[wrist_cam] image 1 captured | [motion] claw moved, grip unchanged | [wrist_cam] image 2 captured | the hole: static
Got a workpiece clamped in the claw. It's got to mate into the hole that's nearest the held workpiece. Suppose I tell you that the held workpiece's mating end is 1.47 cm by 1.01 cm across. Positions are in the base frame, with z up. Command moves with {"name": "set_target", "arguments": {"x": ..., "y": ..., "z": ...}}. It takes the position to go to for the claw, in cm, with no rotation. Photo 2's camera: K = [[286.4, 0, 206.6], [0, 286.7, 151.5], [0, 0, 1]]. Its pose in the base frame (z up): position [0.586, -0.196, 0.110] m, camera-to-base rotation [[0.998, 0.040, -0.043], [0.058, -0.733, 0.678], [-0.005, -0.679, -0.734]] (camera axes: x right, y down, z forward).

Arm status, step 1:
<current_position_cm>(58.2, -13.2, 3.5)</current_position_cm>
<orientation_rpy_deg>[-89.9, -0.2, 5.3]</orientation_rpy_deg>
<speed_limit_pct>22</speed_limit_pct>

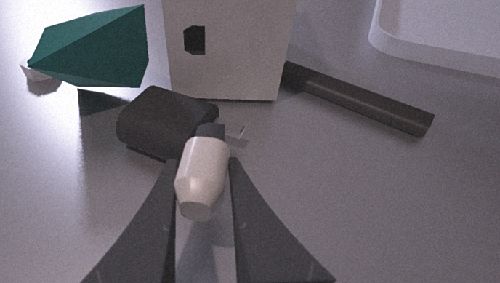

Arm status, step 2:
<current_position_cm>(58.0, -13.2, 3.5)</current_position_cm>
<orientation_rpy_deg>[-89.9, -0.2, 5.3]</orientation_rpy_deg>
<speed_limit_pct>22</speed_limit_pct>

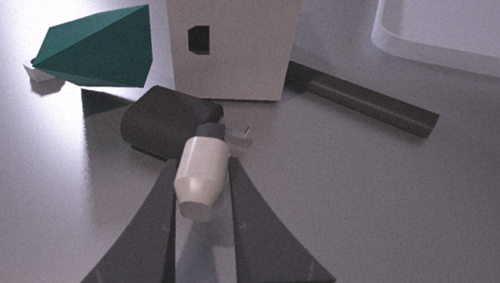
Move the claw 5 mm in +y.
{"name": "set_target", "arguments": {"x": 58.0, "y": -12.7, "z": 3.5}}
